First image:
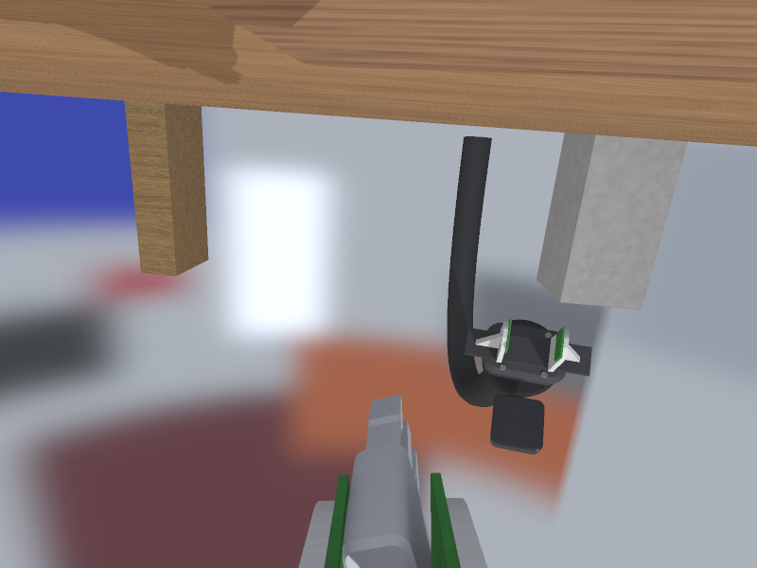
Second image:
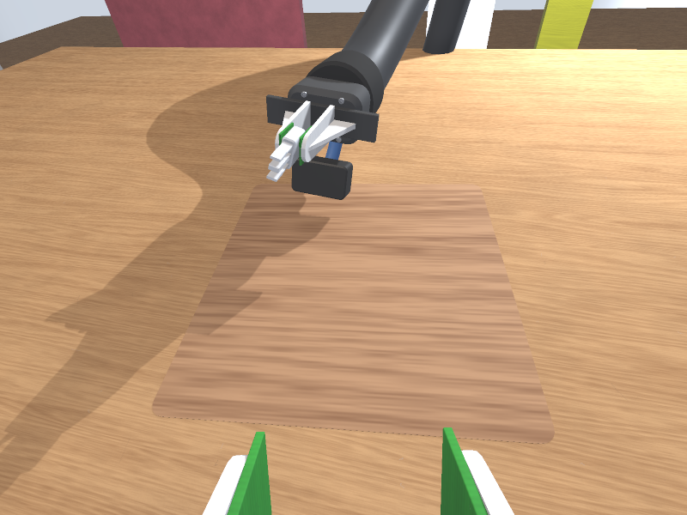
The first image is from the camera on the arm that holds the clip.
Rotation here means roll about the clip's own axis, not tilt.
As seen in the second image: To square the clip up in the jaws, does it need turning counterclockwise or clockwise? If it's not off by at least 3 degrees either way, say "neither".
Counterclockwise
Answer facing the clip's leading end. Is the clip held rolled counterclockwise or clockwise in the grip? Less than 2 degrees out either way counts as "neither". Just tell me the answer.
Clockwise
